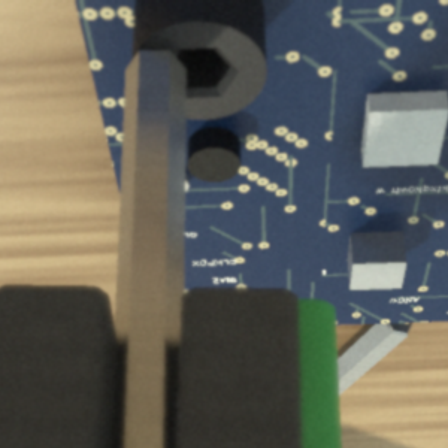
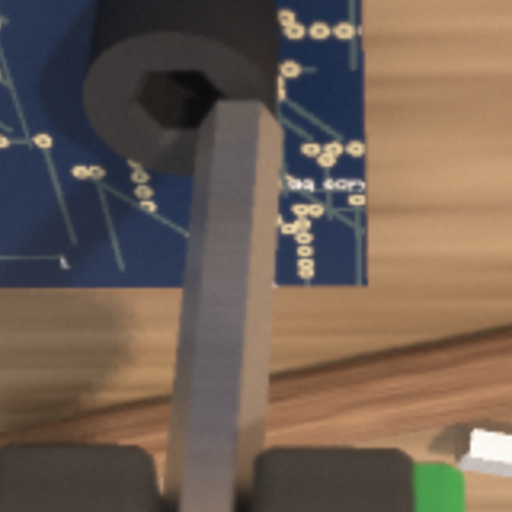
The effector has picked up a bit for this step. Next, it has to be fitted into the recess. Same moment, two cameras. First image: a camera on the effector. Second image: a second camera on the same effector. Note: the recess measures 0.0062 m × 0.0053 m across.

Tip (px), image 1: (156, 66)
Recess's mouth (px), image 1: (199, 73)
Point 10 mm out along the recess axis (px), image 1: (199, 155)
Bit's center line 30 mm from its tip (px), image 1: (148, 348)
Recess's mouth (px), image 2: (180, 108)
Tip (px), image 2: (241, 125)
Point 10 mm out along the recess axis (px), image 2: (168, 224)
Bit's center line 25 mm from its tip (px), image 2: (217, 429)
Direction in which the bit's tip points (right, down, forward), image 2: [0.03, -0.87, 0.49]
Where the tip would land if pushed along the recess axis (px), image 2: (241, 122)
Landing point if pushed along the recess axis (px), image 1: (156, 65)
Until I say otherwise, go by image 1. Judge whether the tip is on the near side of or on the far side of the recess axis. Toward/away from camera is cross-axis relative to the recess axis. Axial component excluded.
Near side
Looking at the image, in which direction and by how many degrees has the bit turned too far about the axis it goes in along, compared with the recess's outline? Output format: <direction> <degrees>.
clockwise 3.2
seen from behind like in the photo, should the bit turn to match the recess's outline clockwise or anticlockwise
anticlockwise
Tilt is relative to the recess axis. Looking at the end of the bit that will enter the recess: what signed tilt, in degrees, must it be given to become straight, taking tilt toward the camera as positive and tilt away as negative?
-2.1°
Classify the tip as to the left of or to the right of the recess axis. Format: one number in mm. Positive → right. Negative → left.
-4
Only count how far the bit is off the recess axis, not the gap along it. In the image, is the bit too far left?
Yes
